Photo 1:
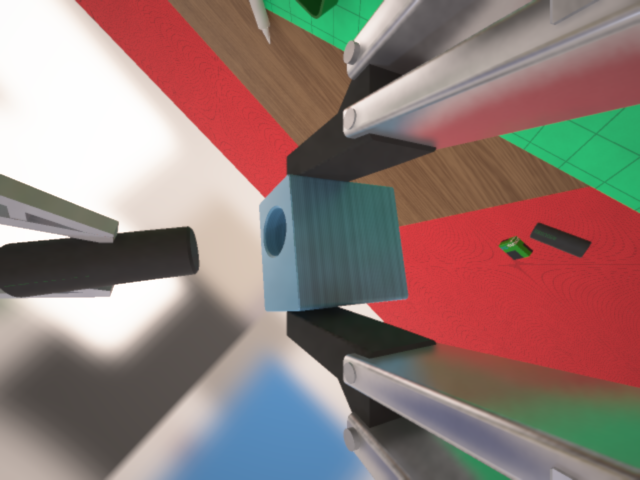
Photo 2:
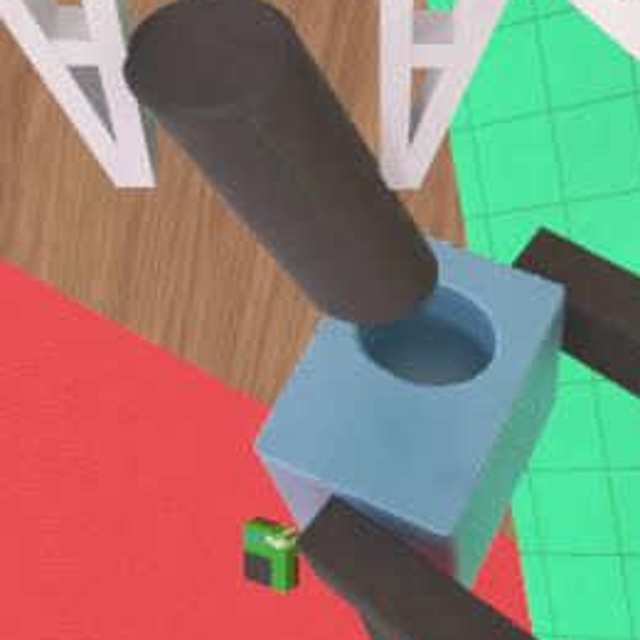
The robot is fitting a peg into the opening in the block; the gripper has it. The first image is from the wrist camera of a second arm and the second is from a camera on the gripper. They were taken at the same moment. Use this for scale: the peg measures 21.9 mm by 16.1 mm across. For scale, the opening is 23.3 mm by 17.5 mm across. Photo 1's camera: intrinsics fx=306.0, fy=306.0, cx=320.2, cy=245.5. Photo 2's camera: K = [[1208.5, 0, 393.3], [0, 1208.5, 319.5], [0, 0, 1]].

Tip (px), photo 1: (195, 250)
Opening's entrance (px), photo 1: (273, 232)
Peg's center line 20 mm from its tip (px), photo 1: (127, 257)
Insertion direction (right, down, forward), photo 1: [0.88, 0.00, 0.48]
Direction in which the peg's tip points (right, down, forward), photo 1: [0.95, -0.12, 0.27]
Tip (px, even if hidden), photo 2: (368, 272)
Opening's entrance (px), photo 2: (424, 330)
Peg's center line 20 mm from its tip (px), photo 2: (311, 195)
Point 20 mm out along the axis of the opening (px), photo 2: (415, 270)
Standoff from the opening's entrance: 26.8 mm
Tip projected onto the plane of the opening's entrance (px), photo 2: (386, 353)
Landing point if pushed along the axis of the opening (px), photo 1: (271, 249)

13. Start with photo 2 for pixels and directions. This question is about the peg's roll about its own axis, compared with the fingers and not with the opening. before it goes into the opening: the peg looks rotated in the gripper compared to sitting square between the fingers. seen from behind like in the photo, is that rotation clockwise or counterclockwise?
clockwise

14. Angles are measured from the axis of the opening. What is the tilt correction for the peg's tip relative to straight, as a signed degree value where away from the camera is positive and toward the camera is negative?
+4°

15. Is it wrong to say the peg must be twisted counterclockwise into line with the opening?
No

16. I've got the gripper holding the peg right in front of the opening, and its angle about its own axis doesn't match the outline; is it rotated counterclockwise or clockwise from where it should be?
It's rotated 2° clockwise from where it should be.

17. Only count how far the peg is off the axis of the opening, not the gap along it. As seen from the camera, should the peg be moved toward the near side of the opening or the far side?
far

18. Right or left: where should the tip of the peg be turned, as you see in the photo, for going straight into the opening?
left

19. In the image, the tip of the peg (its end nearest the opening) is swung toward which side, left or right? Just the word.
right

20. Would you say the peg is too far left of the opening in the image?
Yes

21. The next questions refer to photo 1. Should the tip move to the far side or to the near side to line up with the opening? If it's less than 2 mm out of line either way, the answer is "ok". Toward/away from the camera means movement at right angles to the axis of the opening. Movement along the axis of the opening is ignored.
Near side
